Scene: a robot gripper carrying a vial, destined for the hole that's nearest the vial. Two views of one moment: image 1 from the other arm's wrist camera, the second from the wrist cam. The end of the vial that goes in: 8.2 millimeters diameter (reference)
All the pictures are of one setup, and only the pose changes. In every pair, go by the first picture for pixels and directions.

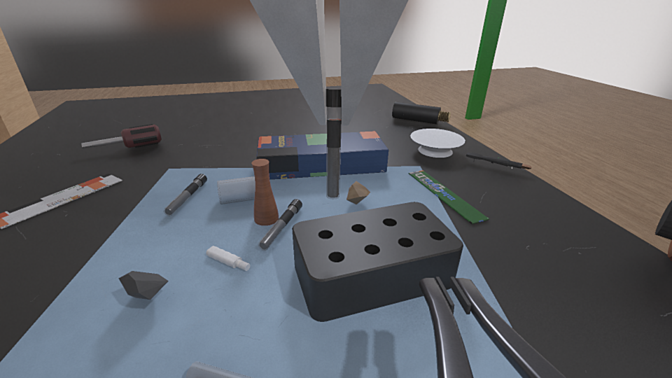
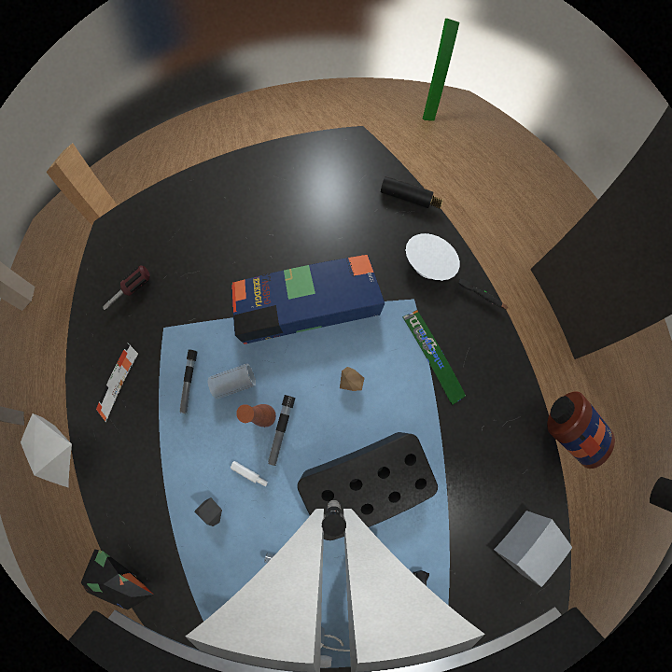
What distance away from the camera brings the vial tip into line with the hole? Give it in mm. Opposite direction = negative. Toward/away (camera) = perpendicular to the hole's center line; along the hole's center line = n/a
-0.8
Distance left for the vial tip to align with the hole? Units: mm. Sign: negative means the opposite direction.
+4.6
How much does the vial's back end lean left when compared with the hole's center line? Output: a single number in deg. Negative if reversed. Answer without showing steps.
-1

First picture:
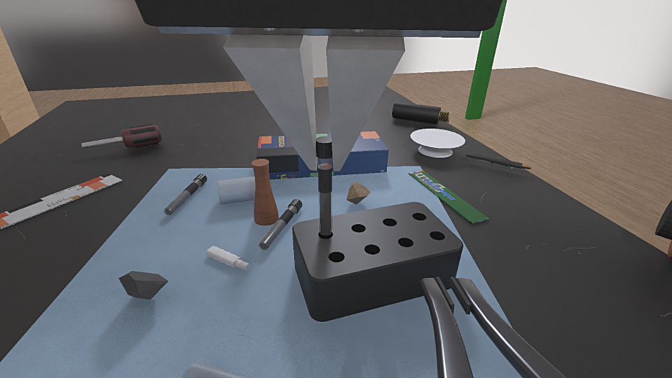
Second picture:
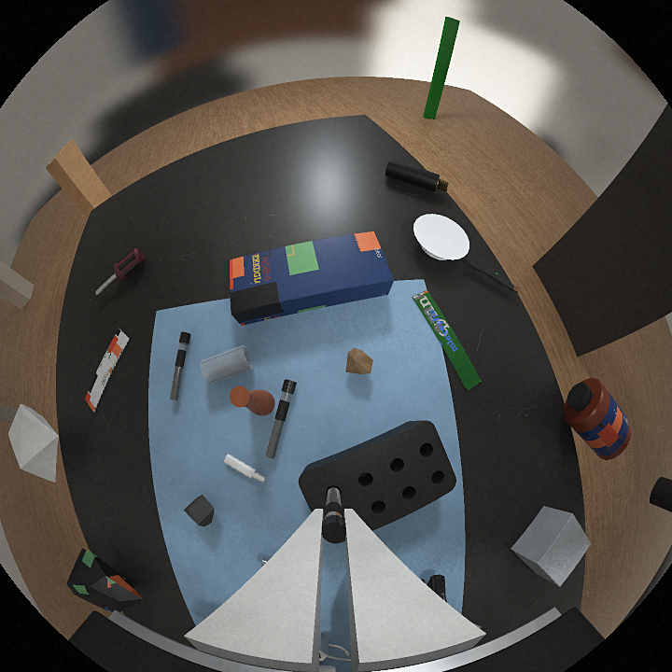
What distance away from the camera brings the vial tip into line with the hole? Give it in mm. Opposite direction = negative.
0.0
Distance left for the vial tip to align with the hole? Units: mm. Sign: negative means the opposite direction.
0.0
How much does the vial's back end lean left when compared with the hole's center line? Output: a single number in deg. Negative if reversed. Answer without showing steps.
0
